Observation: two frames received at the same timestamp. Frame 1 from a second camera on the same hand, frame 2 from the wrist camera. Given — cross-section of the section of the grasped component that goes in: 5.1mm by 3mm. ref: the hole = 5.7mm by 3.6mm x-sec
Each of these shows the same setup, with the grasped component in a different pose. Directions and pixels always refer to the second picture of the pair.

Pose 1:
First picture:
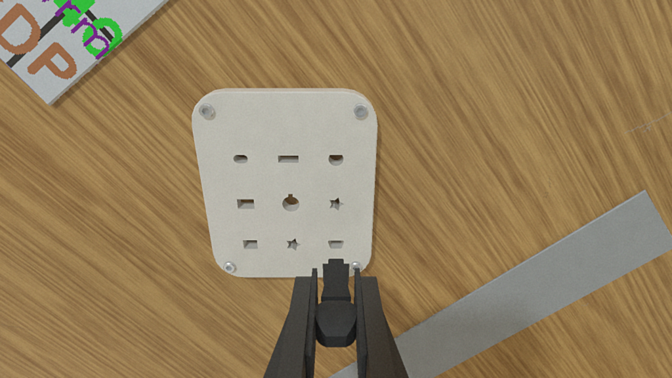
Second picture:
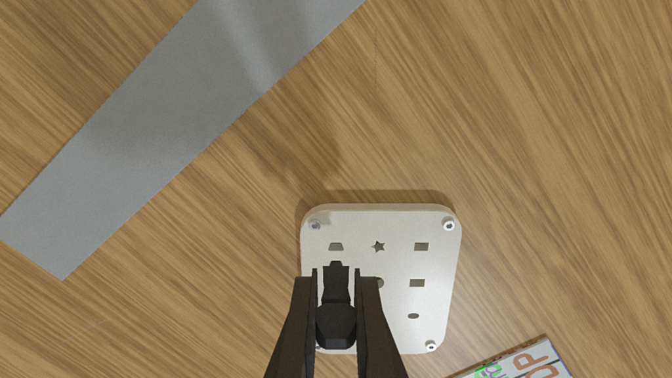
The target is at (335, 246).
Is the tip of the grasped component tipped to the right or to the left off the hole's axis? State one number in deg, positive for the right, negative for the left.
0
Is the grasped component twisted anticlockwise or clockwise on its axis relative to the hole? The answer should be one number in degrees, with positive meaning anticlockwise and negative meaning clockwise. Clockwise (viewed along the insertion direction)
0
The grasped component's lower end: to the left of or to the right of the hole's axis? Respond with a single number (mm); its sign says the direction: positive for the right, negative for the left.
0
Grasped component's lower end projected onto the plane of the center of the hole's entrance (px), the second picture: (335, 246)
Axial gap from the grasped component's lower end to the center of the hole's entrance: 10 mm

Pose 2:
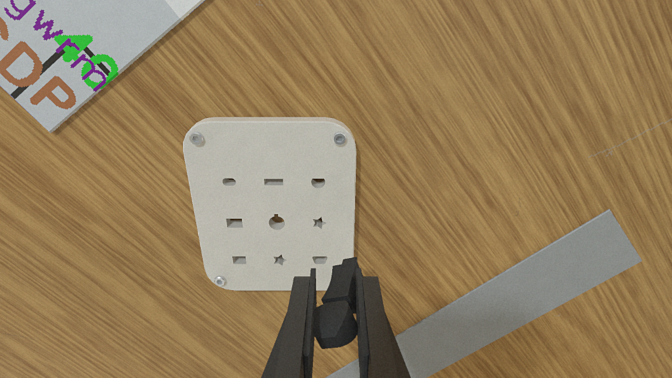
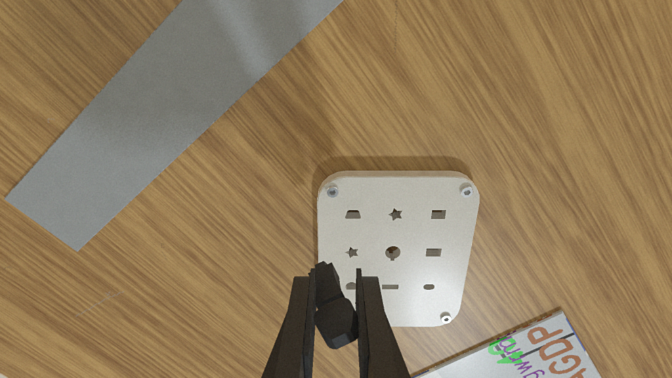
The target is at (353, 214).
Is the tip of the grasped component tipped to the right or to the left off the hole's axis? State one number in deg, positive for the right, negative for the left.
-12
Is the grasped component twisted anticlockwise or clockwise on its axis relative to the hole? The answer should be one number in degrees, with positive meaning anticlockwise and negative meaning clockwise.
21
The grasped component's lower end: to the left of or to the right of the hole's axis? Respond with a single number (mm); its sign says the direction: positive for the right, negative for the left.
-11
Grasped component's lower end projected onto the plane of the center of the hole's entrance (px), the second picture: (322, 240)
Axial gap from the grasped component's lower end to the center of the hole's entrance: 15 mm

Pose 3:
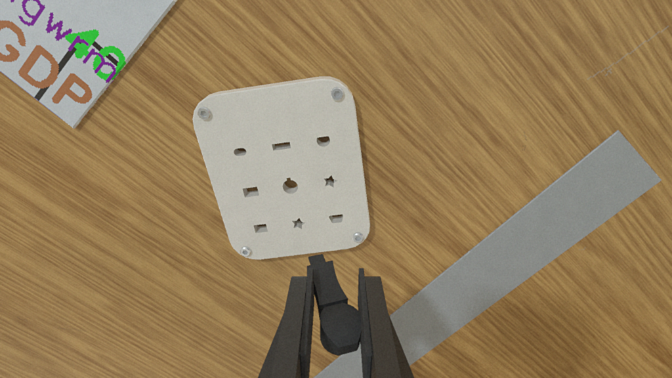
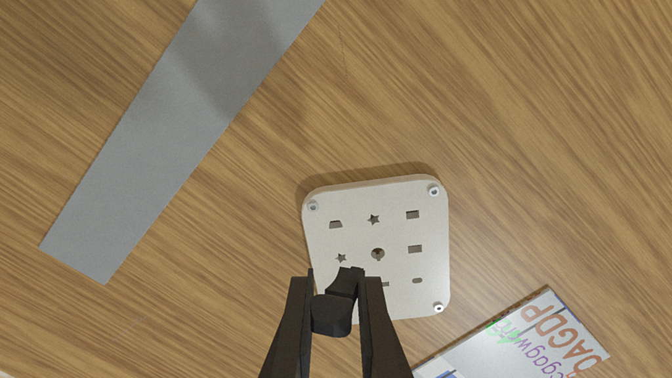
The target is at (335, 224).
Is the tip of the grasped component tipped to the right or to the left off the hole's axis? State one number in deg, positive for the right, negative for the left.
17
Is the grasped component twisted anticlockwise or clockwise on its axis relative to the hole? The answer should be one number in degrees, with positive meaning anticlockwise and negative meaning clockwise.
-8
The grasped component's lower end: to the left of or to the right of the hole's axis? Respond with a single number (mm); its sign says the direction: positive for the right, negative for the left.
7
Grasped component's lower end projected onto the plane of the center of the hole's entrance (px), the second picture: (352, 227)
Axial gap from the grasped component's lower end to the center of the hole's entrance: 27 mm

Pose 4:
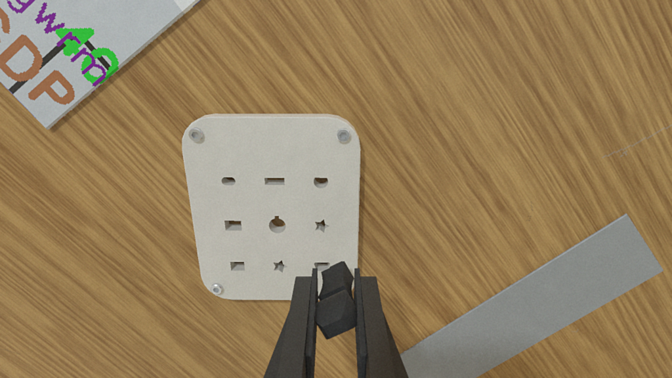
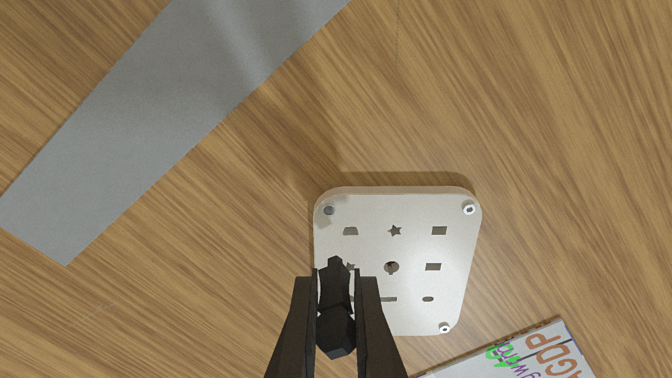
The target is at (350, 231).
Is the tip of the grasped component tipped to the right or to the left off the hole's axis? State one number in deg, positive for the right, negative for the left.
-1
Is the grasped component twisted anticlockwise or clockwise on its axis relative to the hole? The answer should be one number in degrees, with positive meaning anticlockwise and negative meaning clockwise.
28
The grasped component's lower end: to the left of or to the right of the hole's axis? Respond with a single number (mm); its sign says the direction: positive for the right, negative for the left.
-6
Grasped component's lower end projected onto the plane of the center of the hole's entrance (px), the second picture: (333, 243)
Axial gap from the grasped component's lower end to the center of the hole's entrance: 8 mm

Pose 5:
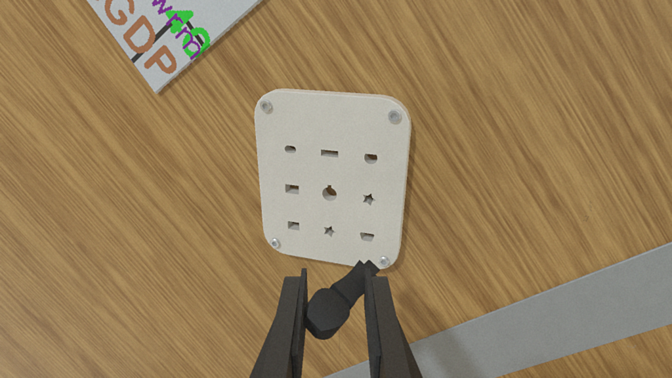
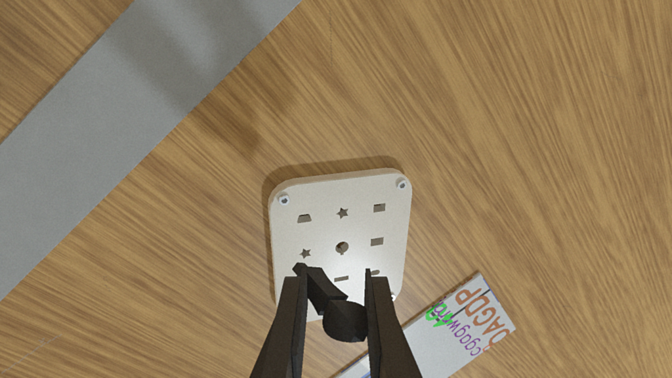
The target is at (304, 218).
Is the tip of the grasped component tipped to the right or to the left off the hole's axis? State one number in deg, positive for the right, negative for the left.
-17
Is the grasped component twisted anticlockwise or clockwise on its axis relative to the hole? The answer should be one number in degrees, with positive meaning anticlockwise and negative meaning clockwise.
-29
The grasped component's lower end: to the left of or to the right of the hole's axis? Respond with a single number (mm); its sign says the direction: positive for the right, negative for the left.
-7
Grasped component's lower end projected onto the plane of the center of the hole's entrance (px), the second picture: (287, 228)
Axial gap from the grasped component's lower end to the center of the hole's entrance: 23 mm
